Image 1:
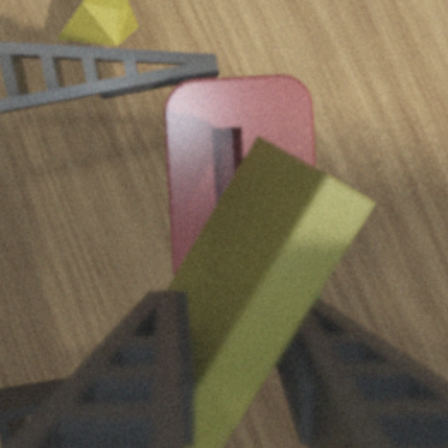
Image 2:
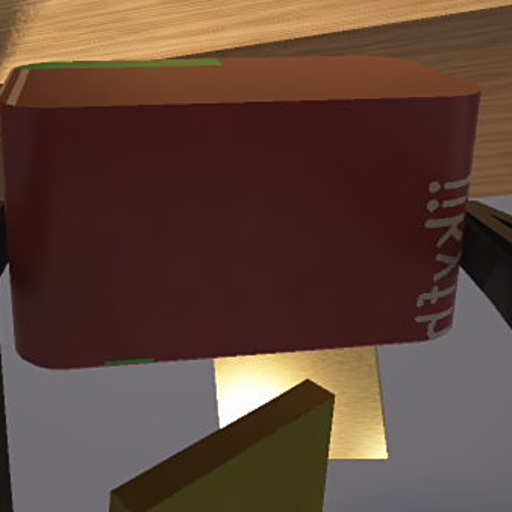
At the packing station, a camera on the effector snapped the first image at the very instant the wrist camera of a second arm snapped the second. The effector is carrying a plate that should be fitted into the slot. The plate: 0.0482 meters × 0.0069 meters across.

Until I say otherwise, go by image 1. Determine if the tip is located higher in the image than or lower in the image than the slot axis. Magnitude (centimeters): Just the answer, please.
0.05 cm higher

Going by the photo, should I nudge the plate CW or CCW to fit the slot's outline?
Nudge it 33° CCW.

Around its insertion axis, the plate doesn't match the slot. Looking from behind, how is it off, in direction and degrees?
Clockwise by 33°

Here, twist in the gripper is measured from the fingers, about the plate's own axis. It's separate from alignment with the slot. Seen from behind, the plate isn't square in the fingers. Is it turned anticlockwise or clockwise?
clockwise

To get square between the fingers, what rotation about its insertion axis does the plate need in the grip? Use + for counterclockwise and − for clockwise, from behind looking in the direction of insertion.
31°

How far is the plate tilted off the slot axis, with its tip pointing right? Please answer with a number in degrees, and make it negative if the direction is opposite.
0

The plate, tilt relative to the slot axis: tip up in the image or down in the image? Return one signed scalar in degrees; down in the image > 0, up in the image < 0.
-2

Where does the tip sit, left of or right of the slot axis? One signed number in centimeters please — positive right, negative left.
-0.55

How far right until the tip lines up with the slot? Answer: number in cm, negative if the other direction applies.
0.55

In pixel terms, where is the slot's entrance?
[231, 225]

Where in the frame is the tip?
[214, 237]

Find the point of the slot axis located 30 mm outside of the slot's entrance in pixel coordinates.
[243, 245]

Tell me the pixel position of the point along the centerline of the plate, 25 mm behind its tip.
[222, 262]

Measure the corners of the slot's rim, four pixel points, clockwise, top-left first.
[211, 128], [241, 126], [251, 320], [222, 322]

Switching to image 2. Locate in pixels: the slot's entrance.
[226, 308]

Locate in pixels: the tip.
[234, 437]

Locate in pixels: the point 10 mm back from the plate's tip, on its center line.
[231, 485]

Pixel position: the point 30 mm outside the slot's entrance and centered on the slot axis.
[223, 454]

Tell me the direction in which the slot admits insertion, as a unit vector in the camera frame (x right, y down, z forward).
[0.00, -0.96, -0.28]

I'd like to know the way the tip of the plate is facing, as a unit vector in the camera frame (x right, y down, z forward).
[0.04, -0.96, -0.27]

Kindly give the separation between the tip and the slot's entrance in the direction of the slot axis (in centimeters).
2.19

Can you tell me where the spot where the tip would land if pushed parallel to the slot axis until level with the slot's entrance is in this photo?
[237, 324]

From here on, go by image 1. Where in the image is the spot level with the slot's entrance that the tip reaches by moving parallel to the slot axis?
[209, 223]

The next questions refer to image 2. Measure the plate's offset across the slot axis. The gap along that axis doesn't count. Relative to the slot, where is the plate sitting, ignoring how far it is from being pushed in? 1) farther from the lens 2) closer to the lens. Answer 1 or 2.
2

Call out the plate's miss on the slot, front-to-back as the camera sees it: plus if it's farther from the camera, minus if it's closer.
-5.2 mm

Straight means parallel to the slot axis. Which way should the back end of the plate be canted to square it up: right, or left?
It should be canted right.

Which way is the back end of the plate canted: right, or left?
It's canted left.
